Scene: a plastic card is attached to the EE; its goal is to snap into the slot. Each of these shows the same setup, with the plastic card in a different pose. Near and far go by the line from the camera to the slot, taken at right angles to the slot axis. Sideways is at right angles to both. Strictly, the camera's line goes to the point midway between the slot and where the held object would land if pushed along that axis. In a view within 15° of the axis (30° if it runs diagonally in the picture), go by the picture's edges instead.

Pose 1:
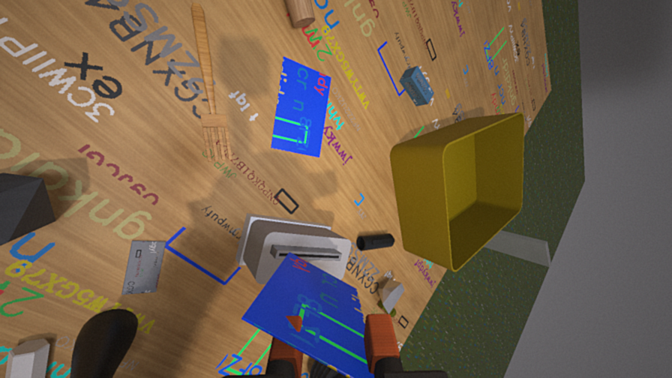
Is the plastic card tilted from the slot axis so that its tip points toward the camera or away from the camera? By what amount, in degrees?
31° away

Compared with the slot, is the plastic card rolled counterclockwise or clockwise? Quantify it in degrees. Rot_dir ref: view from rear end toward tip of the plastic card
15° clockwise

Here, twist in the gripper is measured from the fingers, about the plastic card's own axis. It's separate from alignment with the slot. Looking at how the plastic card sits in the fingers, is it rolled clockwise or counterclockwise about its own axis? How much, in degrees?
30° clockwise
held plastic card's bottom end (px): (322, 270)
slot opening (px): (311, 256)

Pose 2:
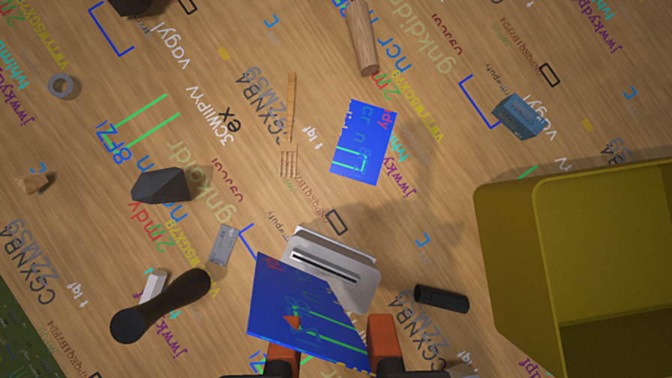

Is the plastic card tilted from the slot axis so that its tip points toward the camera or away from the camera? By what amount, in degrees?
0°

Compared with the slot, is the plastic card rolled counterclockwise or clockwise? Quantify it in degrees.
5° clockwise

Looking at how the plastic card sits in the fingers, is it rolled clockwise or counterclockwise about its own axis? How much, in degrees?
30° clockwise
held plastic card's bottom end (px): (293, 267)
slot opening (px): (324, 268)

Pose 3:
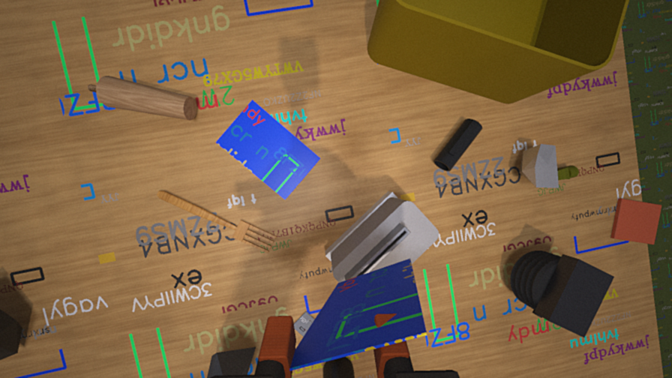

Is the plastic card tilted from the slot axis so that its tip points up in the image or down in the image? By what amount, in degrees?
3° down

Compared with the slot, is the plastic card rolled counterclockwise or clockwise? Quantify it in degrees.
20° clockwise

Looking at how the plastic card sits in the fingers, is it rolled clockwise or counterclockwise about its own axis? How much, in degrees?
22° counterclockwise
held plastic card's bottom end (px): (373, 271)
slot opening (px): (378, 257)

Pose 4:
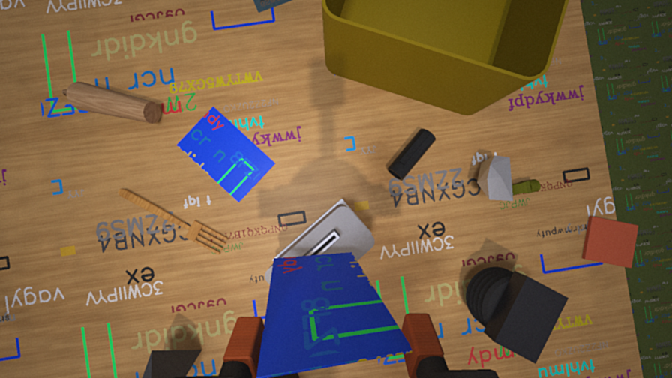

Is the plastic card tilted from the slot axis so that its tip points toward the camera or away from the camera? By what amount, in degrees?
6° toward

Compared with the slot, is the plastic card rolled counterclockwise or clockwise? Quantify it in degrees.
40° clockwise

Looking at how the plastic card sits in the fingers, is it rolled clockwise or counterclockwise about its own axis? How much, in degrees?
1° clockwise
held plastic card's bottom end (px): (313, 255)
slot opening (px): (306, 261)

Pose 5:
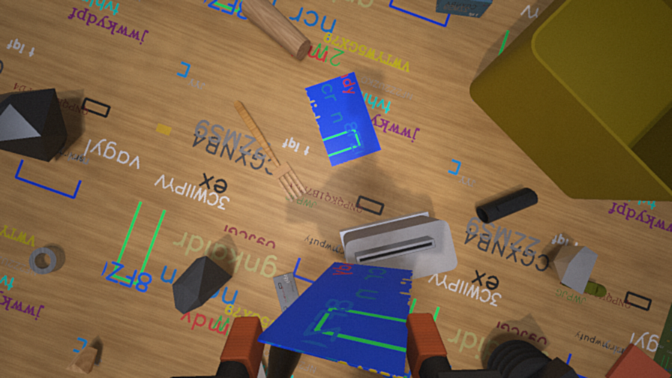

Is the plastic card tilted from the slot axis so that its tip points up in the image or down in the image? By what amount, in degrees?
4° up

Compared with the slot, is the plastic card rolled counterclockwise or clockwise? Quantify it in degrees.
12° clockwise

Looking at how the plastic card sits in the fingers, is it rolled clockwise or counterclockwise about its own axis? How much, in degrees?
1° counterclockwise
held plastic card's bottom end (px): (371, 266)
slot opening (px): (396, 252)

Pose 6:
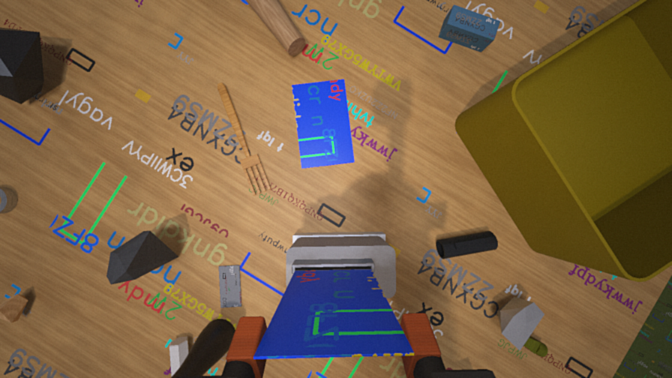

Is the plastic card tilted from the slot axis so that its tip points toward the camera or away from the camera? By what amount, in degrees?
0°

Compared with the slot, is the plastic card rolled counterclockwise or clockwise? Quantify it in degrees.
0°

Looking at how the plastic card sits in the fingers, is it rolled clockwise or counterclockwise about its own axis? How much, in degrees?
0°
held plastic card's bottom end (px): (333, 270)
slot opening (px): (333, 268)

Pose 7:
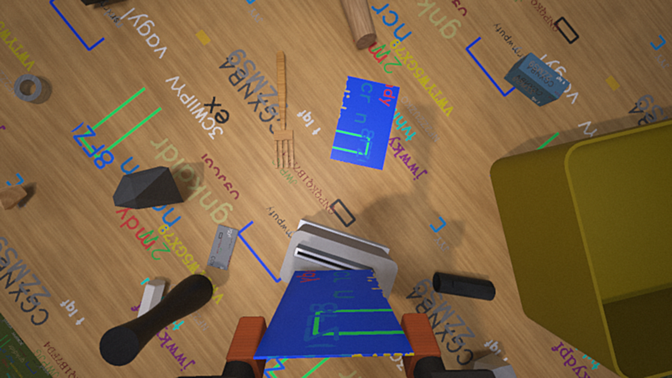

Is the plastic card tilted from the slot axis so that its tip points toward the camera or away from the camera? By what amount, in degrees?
0°

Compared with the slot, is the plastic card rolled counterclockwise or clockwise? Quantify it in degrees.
19° counterclockwise

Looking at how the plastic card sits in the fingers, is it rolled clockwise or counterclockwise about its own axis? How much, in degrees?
0°
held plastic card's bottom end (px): (333, 270)
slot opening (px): (334, 264)

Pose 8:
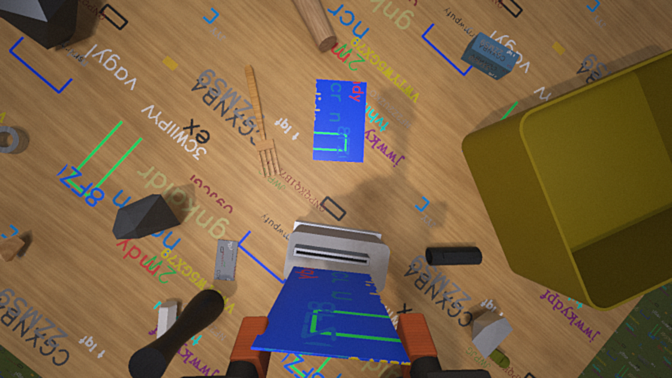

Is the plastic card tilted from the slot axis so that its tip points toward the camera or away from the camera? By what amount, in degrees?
1° away

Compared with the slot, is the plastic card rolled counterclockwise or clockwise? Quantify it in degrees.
2° counterclockwise

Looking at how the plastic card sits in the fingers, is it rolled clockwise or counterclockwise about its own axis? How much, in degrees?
7° clockwise
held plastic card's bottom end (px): (331, 270)
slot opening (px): (331, 256)
